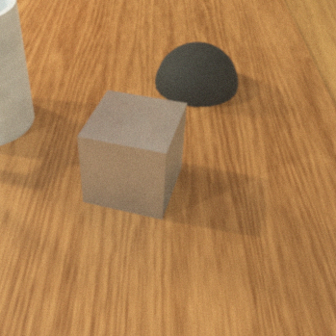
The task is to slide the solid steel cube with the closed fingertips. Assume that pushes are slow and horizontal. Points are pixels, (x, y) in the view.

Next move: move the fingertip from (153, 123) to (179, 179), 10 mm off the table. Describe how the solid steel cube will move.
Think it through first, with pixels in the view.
In the view, it goes mostly down.
The center of mass is at (134, 153). Projected to the push's height, it's at (134, 171).
The push's line passes right of the center of mass.
Pushing down, right of the center of mass, turns it clockwise.
Answer: It slides, and turns clockwise by about 40° (seen from above).
